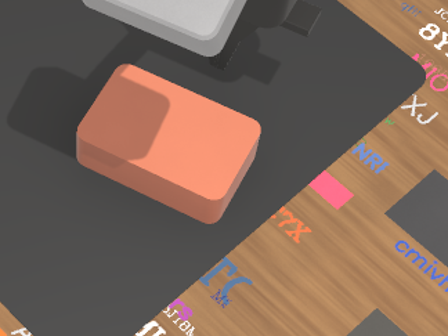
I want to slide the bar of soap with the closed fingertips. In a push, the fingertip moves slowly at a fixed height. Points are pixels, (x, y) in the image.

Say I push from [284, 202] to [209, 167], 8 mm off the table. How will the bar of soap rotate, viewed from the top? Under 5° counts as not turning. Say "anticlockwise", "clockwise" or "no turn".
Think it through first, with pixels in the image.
In the image, it goes mostly left.
The center of mass is at [167, 142]. Projected to the push's height, it's at [166, 147].
The push's line passes through the center of mass.
Pushing left, through the center of mass, slides it with almost no turn.
Answer: no turn
